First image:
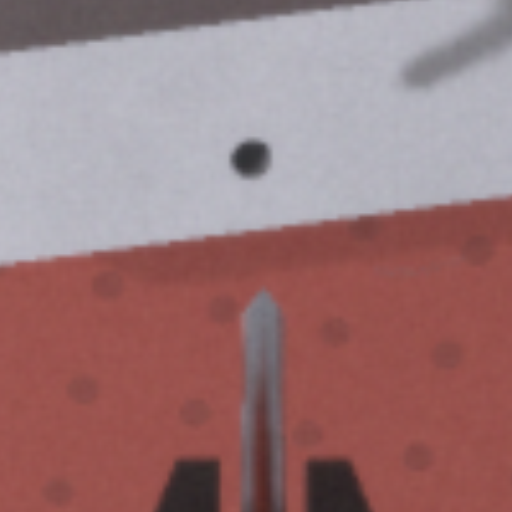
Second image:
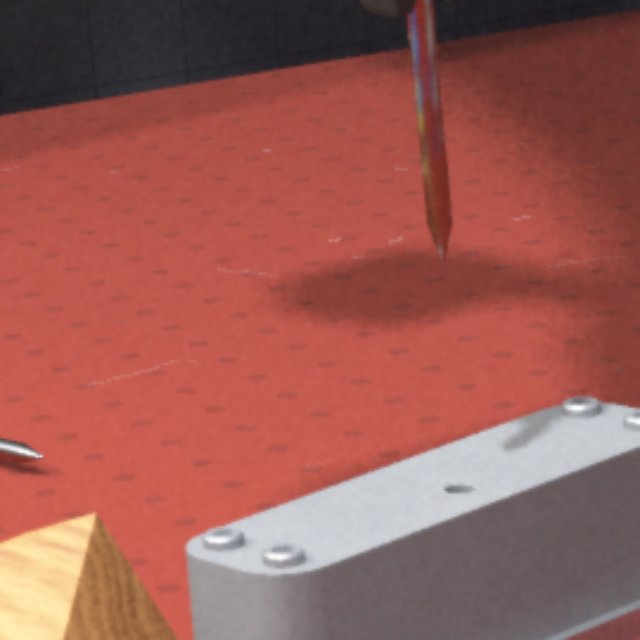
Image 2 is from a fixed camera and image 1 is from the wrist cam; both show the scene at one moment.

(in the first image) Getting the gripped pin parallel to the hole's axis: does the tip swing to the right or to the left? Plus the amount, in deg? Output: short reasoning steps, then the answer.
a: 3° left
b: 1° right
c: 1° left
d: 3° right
Tip at (263, 291)
30 mm back along its center line: (263, 473)
If it were straight, that would be at (285, 463)
The difference has a component of 22.8 px to the left
At about 13.97 px/mm, that's 22.8 / 13.97 = 1.6 mm
Its tail end leans asin(1.6 / 30) = 3° that way, so its tip points to the right
Answer: a
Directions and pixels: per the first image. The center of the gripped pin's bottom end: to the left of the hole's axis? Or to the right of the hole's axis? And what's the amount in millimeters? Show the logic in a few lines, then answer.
Tip at (263, 291), hole at (252, 159)
Gap along the axis ≈ 30.9 mm
Pushed straight in, it lands at (247, 163)
Its miss has a component of 6.0 px to the left
Scale that way ≈ 10.14 px/mm
Offset = 6.0 / 10.14 = 0.6 mm
Answer: Left, 0.6 mm
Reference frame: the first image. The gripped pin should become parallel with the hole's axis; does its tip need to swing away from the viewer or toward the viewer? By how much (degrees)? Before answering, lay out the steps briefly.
Tip at (263, 291)
30 mm back along its center line: (263, 473)
If it were straight, that would be at (285, 463)
The difference has a component of 7.1 px away from the viewer
At about 12.53 px/mm, that's 7.1 / 12.53 = 0.6 mm
Its tail end leans asin(0.6 / 30) = 1° that way, so its tip points toward the viewer
Answer: Away, 1°
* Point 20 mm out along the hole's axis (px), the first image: (263, 238)
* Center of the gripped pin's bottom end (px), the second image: (443, 260)
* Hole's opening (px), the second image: (460, 488)
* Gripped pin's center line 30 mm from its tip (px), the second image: (422, 33)
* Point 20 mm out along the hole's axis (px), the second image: (450, 340)
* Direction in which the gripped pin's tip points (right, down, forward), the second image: [0.15, 0.95, 0.29]
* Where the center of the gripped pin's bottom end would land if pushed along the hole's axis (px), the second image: (458, 489)
